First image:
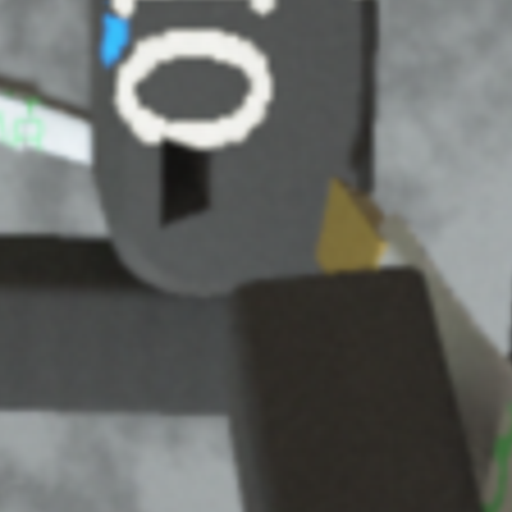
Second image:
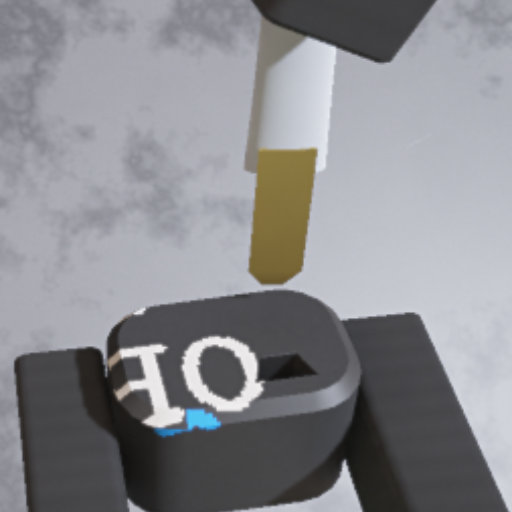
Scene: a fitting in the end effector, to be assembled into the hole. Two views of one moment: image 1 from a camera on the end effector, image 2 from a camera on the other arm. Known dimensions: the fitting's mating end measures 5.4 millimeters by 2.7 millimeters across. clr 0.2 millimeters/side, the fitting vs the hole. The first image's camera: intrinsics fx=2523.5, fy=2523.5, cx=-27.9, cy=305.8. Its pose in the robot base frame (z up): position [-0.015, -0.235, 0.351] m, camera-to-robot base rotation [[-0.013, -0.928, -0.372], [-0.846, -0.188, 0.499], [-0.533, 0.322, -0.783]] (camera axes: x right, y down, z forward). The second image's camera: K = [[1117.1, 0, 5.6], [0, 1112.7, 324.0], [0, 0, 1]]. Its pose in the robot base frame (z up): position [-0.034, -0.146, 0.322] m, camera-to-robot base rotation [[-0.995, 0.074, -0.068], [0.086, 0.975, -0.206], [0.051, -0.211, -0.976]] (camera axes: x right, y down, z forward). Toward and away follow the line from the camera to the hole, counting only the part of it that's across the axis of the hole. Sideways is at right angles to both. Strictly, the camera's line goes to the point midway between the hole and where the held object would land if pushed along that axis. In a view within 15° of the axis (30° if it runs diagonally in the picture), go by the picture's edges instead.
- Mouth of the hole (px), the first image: (186, 180)
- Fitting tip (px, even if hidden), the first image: (337, 208)
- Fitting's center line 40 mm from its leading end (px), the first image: (487, 422)
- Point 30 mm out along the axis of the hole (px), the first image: (244, 316)
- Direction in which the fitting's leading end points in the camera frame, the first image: [-0.05, -0.30, 0.95]
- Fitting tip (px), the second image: (271, 281)
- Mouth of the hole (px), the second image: (282, 366)
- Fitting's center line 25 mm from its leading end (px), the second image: (294, 73)
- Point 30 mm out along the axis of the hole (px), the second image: (311, 119)
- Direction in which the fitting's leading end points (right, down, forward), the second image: [0.08, 0.72, 0.69]
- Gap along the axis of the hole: 2.9 mm
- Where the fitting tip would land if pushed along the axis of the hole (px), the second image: (269, 301)
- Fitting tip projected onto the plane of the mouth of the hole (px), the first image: (330, 197)
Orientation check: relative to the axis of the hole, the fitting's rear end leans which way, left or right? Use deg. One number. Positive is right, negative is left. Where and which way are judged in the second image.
0
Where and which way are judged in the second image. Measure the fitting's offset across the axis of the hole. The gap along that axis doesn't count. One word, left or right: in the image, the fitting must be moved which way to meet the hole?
right
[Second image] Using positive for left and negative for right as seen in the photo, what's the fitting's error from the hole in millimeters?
+1.9 mm
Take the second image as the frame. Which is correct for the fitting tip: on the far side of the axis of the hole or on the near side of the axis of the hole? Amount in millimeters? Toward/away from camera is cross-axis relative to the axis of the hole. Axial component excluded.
Far side, 9.3 mm
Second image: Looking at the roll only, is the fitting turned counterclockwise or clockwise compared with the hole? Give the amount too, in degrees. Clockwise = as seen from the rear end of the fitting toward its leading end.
Clockwise, 10°
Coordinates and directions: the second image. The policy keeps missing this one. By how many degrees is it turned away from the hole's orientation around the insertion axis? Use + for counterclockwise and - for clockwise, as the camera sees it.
-10°
